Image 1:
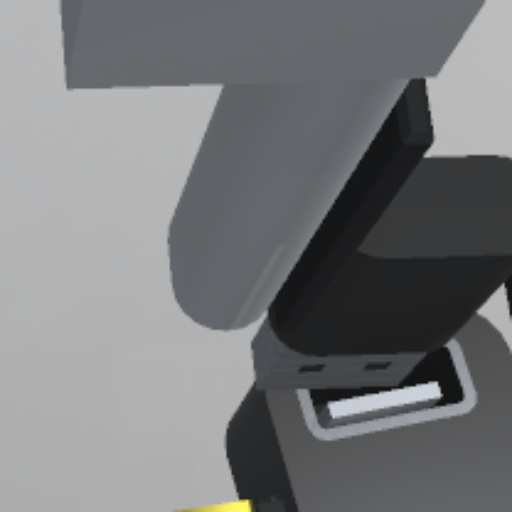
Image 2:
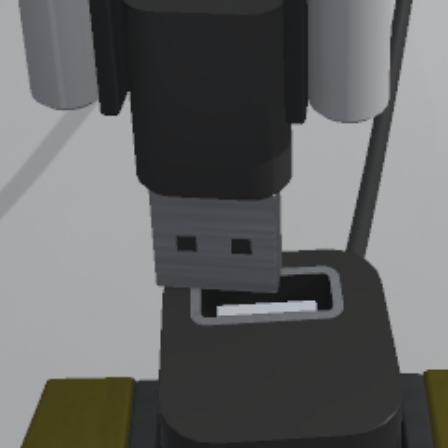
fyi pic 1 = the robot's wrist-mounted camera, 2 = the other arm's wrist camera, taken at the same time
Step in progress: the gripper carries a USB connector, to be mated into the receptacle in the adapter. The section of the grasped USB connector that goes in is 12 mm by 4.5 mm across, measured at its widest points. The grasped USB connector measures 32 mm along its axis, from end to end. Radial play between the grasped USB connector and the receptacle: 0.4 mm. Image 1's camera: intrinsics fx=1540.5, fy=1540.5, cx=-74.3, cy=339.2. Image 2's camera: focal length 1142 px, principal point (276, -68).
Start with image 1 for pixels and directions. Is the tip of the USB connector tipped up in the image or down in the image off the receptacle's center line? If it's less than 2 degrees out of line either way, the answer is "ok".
ok
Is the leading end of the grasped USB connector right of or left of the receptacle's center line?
left
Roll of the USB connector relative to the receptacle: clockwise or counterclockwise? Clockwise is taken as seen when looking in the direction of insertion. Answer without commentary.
clockwise
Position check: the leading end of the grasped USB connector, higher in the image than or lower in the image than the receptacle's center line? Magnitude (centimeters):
higher, 0.20 cm
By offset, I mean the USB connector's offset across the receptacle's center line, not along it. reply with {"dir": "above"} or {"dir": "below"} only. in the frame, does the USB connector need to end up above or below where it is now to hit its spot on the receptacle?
{"dir": "below"}
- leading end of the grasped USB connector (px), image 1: (323, 363)
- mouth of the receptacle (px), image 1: (384, 387)
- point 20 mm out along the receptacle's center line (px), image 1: (461, 300)
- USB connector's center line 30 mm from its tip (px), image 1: (433, 216)
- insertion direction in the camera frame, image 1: [0.00, 0.34, 0.94]
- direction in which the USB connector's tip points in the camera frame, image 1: [0.00, 0.34, 0.94]
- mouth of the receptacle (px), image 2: (266, 295)
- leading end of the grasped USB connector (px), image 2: (219, 275)
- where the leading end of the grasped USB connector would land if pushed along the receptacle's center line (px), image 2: (220, 276)
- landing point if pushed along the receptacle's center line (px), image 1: (323, 364)
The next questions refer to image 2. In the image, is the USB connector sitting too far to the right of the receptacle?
No
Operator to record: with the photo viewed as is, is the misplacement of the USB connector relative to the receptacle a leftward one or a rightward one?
Leftward
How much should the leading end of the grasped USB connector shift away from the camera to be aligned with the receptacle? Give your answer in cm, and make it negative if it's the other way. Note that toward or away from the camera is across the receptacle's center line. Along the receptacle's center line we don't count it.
-0.29
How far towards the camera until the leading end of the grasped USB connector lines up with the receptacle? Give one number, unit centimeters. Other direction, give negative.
0.29
